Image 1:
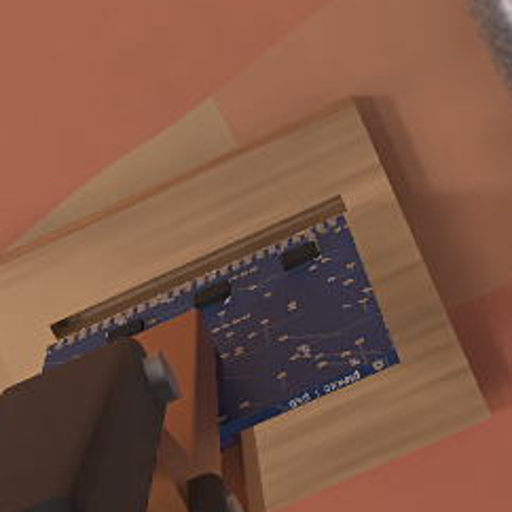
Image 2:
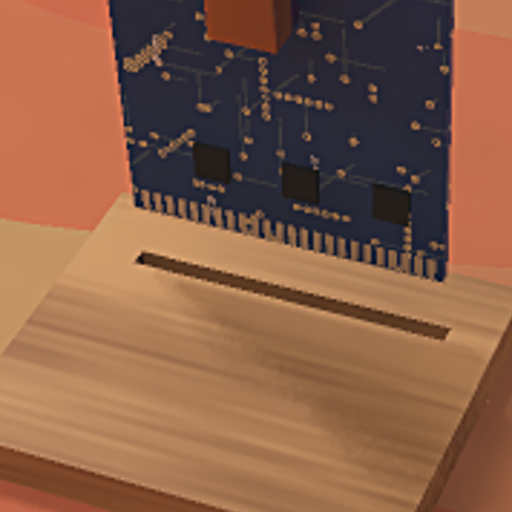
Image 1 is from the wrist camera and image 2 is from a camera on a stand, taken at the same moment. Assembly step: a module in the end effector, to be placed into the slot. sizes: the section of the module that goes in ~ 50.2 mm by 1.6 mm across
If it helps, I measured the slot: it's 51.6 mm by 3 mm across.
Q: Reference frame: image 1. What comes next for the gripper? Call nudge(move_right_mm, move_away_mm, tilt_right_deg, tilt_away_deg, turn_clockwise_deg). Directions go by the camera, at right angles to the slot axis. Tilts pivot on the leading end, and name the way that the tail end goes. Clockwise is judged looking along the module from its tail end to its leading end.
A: nudge(0.2, 0.4, 0, 0, 0)
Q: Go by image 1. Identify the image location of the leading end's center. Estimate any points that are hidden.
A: (195, 284)
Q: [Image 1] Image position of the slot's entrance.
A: (196, 268)
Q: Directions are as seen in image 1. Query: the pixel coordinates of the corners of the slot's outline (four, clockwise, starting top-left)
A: (48, 325), (340, 194), (347, 210), (57, 341)
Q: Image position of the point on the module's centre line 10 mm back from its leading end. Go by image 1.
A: (196, 305)
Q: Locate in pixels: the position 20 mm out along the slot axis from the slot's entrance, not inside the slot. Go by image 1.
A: (197, 307)
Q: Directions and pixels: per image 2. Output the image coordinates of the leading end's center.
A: (288, 241)
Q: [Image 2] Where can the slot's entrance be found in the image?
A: (289, 294)
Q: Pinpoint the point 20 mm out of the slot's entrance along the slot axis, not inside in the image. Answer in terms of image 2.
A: (284, 191)
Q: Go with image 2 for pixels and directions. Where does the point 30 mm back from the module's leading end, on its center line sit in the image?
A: (278, 75)
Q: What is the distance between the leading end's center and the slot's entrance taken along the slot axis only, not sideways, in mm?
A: 10.2 mm
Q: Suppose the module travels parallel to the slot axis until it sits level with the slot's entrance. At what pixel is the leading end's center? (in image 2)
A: (290, 293)
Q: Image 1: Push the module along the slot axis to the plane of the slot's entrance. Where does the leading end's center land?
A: (195, 266)
